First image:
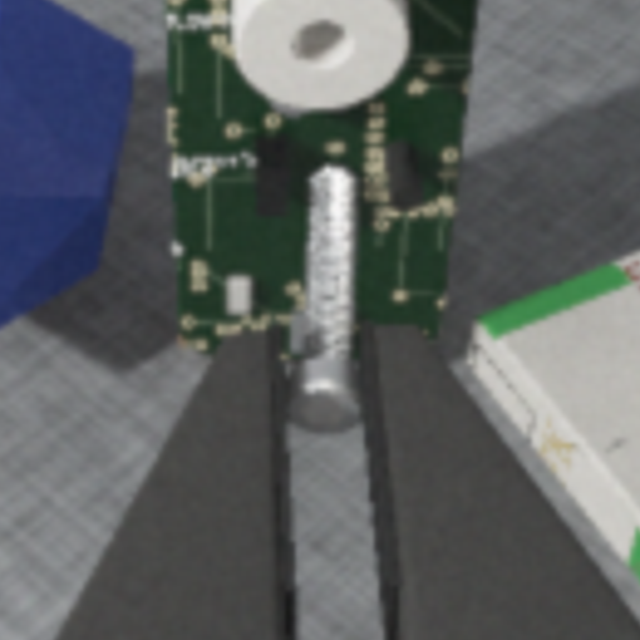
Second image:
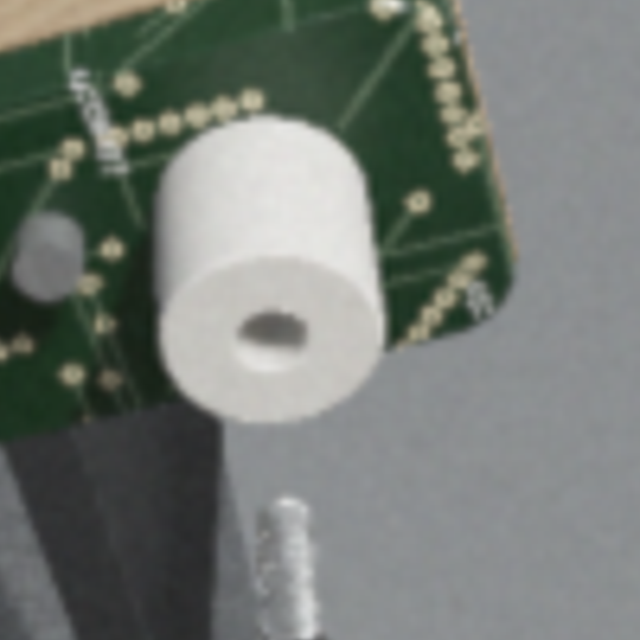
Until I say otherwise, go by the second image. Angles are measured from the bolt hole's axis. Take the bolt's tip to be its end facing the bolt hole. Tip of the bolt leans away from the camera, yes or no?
Yes
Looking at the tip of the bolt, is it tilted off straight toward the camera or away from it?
Away
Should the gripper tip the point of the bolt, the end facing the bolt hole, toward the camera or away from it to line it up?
Toward the camera
